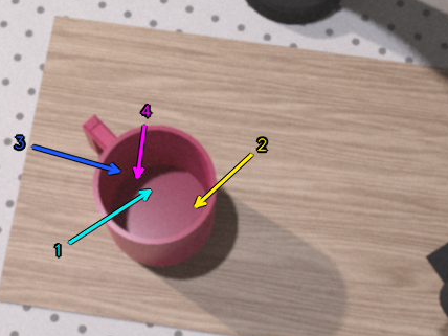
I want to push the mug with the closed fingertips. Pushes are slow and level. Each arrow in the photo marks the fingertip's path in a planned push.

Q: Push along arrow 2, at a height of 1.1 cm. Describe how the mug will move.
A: It slides, and turns clockwise by about 15° (seen from above).
